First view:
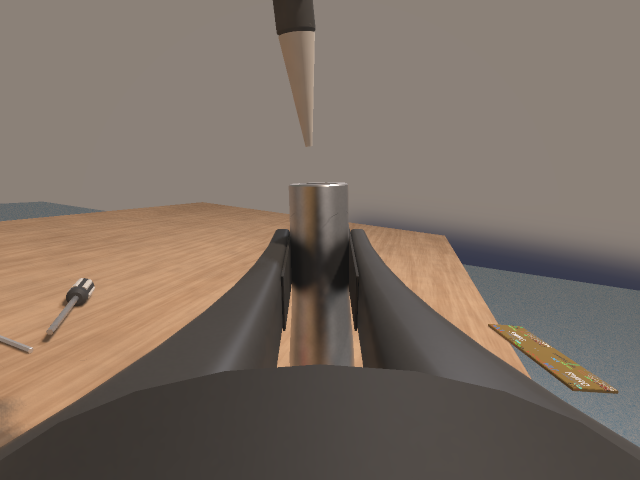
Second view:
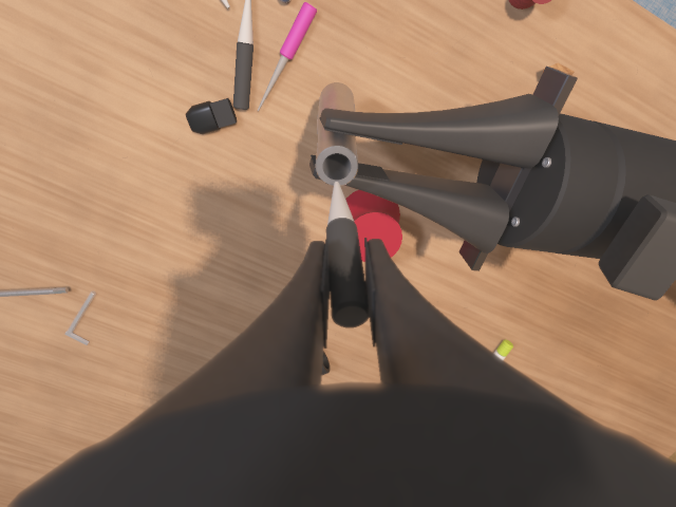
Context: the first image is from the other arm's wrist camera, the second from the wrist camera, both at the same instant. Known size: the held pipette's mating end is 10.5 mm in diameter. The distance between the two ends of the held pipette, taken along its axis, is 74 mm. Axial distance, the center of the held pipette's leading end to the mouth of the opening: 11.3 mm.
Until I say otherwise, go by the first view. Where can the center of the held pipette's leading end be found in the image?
[309, 146]

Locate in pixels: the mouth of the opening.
[318, 183]

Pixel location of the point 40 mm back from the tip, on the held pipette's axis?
[292, 1]

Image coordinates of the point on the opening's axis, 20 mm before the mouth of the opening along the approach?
[317, 116]

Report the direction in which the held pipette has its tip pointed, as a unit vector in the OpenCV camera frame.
[0.11, 0.96, 0.25]

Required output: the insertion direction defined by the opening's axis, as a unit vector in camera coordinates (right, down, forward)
[0.02, 0.98, 0.17]

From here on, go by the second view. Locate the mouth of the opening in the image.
[336, 166]

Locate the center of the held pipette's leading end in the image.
[336, 183]

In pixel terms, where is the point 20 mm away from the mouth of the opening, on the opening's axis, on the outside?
[336, 186]

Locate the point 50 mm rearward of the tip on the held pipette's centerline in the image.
[345, 262]

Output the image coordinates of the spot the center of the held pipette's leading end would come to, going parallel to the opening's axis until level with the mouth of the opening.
[336, 172]

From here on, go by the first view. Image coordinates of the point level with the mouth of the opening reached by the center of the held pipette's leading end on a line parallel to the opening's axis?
[309, 183]

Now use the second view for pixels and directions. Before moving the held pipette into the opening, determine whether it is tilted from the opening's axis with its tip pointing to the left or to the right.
Left

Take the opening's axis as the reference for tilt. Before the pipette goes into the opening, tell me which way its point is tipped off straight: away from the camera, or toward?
Toward

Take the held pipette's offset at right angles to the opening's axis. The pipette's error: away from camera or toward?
Away from the camera.

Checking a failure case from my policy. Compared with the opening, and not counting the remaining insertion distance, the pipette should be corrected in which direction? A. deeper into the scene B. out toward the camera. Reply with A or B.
B

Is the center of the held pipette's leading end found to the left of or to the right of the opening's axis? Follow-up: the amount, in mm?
Left, 0.1 mm

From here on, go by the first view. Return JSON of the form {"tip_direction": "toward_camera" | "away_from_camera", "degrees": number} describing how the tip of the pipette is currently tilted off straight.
{"tip_direction": "away_from_camera", "degrees": 4.5}

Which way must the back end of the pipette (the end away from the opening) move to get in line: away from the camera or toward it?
Away from the camera

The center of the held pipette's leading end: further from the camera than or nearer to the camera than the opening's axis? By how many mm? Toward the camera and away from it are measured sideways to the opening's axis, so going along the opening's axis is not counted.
Nearer, 0.5 mm
